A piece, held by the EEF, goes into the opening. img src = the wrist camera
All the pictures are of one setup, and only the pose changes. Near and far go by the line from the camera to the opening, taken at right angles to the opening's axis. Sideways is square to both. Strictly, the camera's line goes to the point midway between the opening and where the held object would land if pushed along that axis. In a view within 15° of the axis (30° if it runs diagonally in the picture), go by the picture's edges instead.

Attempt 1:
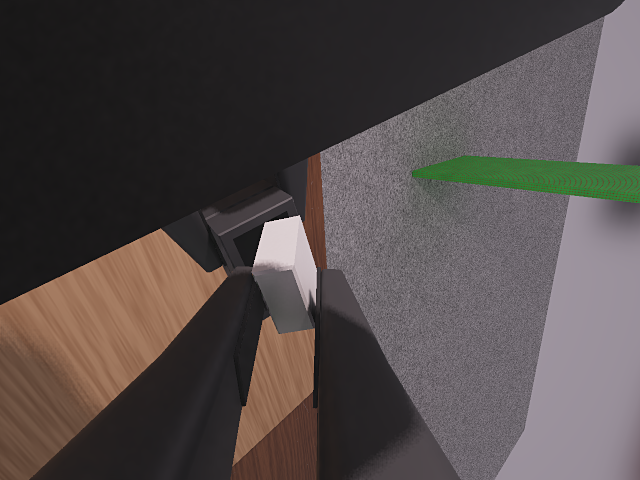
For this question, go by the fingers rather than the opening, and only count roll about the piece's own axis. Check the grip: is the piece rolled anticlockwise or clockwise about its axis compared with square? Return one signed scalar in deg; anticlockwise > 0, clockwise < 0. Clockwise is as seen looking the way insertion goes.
15
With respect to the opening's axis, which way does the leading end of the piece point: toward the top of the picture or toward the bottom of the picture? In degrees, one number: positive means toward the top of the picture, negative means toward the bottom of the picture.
30
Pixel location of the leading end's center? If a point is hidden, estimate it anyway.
(292, 247)
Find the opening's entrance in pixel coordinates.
(275, 263)

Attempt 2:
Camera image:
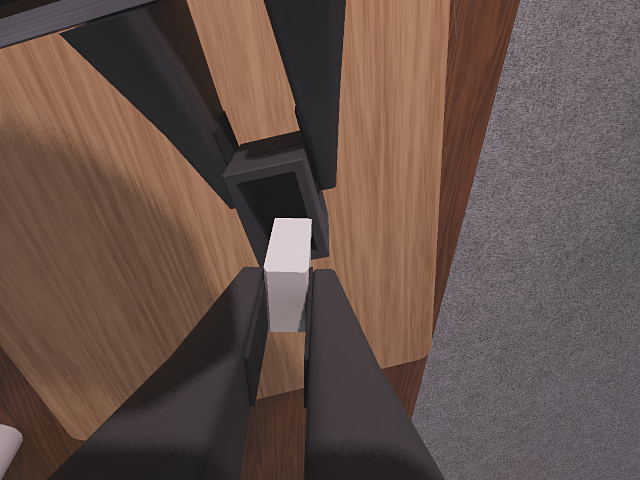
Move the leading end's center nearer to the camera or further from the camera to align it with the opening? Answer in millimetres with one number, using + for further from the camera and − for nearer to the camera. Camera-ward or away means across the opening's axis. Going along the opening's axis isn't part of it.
-4
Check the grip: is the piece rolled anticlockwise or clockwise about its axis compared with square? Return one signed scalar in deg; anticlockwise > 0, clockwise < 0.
0
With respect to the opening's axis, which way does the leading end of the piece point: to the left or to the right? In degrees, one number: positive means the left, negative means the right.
0
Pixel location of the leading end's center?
(293, 247)
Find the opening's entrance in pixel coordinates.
(279, 219)
